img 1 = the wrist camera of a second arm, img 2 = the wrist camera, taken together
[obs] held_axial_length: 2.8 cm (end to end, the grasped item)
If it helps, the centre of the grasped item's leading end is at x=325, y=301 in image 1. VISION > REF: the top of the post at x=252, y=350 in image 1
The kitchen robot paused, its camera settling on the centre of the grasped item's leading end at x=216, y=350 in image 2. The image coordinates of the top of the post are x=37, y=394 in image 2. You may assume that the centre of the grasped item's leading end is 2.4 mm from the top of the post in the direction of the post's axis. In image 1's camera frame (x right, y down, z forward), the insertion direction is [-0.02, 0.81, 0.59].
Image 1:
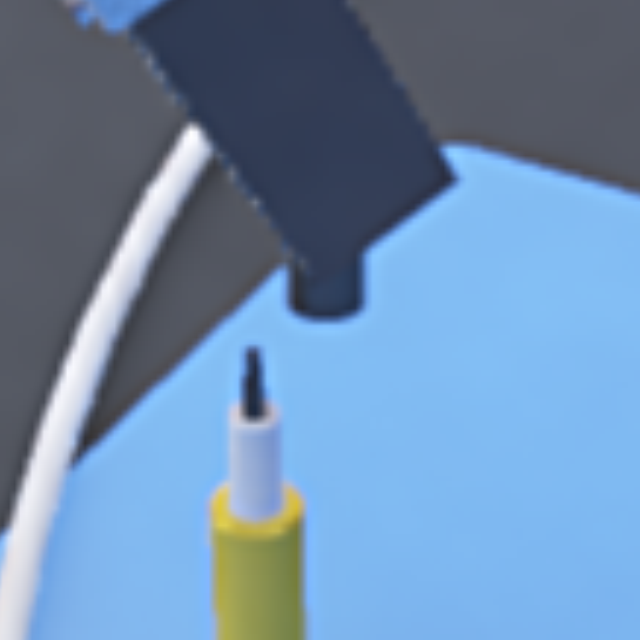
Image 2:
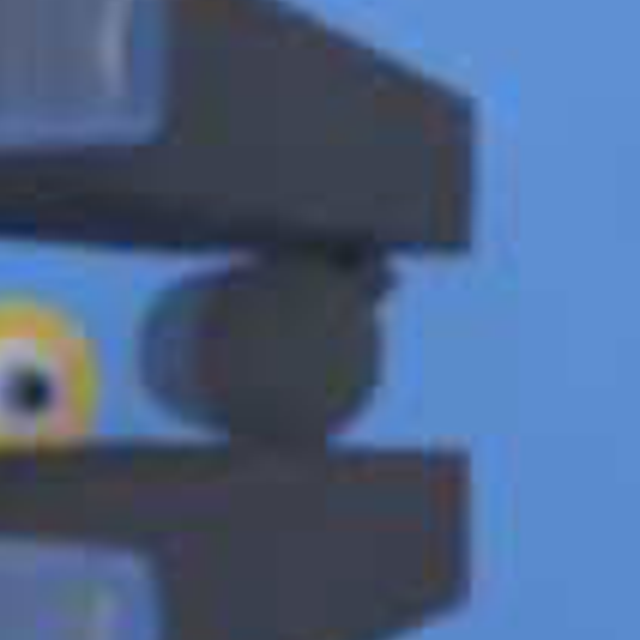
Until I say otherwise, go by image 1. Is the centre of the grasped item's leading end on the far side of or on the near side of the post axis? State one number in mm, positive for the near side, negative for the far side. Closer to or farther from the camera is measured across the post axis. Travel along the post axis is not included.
-7.2
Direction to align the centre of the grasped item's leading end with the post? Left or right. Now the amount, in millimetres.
left, 9.3 mm
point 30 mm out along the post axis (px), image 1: x=246, y=144
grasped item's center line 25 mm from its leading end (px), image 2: x=278, y=352
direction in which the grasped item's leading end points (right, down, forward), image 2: [-0.16, 0.00, 0.99]
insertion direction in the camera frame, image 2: [-0.16, 0.00, 0.99]
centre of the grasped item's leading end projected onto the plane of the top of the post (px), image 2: x=211, y=350
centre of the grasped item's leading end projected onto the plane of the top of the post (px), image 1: x=326, y=316
